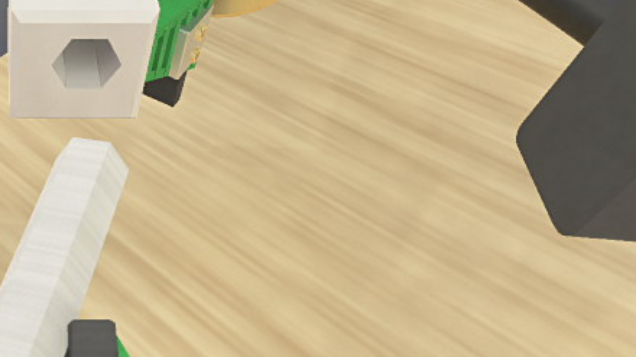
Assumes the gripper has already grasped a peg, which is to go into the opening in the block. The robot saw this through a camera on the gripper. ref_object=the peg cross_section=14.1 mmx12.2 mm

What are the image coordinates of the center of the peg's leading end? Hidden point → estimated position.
(92, 162)
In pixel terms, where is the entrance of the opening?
(86, 65)
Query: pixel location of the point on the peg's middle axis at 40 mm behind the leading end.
(24, 336)
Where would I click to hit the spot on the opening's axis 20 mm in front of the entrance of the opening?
(94, 129)
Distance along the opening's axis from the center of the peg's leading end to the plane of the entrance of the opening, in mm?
30.8 mm
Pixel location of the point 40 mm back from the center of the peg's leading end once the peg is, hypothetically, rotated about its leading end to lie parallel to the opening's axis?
(115, 350)
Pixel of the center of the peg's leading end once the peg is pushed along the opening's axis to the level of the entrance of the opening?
(80, 58)
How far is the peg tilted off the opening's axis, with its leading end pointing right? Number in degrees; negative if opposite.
20
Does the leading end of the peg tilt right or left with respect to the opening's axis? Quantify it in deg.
right, 20°
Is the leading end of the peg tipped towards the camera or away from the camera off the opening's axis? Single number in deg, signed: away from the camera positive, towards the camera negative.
4
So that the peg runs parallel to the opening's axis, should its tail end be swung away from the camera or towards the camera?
away
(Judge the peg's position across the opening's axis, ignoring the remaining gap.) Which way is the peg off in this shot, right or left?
It's off to the left.
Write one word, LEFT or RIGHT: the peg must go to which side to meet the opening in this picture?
RIGHT
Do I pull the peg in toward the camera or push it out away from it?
Push it out away from the camera, 2.1 mm.
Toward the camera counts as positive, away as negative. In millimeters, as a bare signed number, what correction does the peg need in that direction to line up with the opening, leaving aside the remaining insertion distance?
-2.1
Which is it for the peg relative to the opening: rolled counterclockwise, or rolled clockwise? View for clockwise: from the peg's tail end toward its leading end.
counterclockwise
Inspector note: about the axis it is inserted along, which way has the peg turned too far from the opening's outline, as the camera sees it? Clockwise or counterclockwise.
counterclockwise
